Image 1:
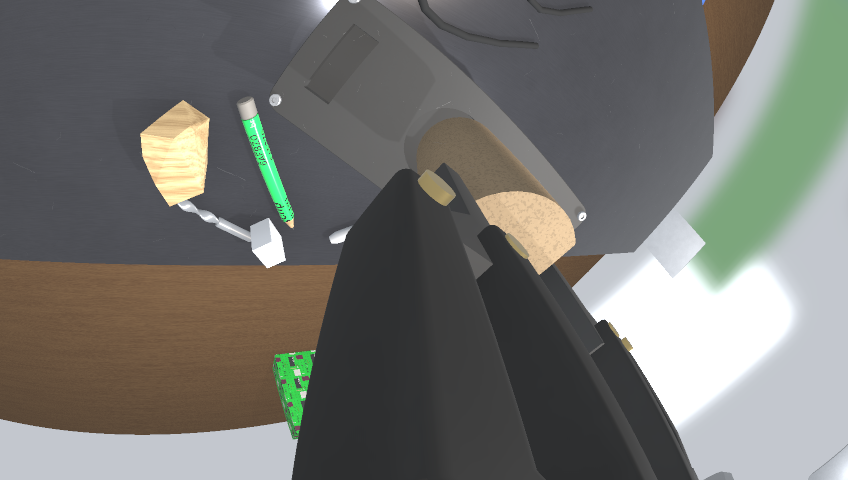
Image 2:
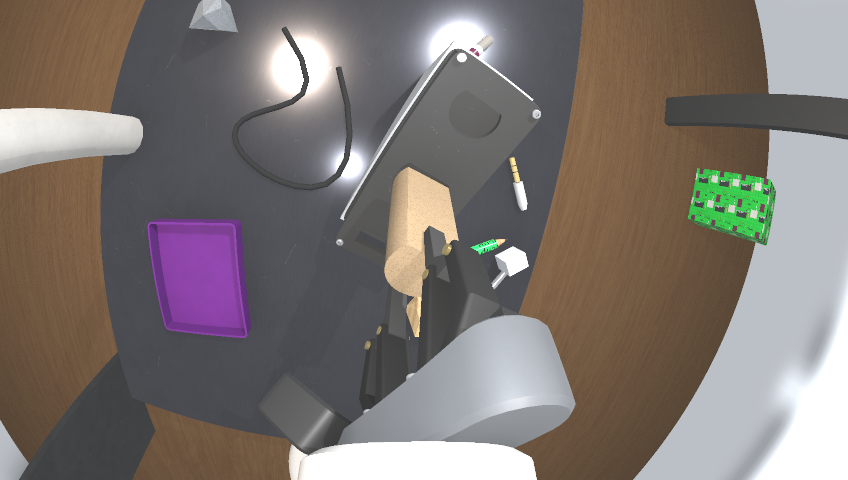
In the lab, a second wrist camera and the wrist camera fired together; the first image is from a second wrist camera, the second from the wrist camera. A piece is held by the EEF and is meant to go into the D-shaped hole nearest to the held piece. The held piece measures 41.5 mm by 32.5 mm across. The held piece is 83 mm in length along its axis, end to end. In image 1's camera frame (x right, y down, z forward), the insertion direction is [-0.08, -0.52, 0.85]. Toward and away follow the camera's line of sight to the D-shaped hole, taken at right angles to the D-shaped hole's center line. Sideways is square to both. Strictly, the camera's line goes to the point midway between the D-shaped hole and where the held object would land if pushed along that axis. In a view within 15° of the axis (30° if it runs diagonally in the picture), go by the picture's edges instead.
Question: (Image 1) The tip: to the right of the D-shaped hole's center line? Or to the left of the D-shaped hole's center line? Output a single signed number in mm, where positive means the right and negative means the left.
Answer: 3.1
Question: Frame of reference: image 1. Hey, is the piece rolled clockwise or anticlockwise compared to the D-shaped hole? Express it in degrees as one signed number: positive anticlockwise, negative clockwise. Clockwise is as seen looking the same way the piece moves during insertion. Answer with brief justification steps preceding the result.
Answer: Across its tip, its midline runs from x=430, y=186 to x=486, y=128
Matched to the D-shaped hole, that would run from x=430, y=186 to x=487, y=128
So it's rolled about 1° anticlockwise
Answer: 1
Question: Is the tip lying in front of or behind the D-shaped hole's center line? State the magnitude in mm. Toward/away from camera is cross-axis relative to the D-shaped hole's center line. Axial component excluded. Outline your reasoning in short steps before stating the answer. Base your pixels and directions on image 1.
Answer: Image 1: tip at x=458, y=157, D-shaped hole at x=445, y=148
Image 2: tip at x=420, y=189, D-shaped hole at x=420, y=186
Let g be the gap along the axis, d the offset away from image 1's camera, and s the offset to the right in image 1
s ≈ 3.1 mm
In image 1 it looks 7.1 mm out along the axis: 0.28 g + 0.96 d - 0.03 s = 7.1
In image 2 it looks 2.2 mm out along the axis: 0.48 g - 0.62 d - 0.62 s = 2.2
Solving: g = 13.3 mm, d = 3.6 mm
Answer: 3.6 mm behind
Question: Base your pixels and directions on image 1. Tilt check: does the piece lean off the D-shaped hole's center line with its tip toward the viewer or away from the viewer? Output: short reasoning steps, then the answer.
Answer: Tip at x=458, y=157
50 mm back along its center line: x=479, y=204
If it were straight, that would be at x=483, y=197
The difference has a component of 3.9 px away from the viewer
At about 2.53 px/mm, that's 3.9 / 2.53 = 1.5 mm
Its tail end leans asin(1.5 / 50) = 2° that way, so its tip points toward the viewer
Answer: Toward
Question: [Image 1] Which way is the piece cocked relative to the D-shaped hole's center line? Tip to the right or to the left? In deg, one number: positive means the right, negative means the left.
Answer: 3
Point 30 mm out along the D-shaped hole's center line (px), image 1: x=454, y=165
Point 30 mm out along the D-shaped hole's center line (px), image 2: x=418, y=207
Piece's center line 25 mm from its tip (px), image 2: x=421, y=208
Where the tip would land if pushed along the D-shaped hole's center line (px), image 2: x=421, y=181
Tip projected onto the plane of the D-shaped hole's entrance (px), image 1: x=453, y=151
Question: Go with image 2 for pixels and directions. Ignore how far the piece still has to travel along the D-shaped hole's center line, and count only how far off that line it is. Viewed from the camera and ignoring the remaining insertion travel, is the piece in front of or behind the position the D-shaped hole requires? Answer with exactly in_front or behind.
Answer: in_front
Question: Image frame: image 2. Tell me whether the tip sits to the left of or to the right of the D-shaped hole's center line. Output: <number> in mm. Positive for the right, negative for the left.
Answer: 0.3
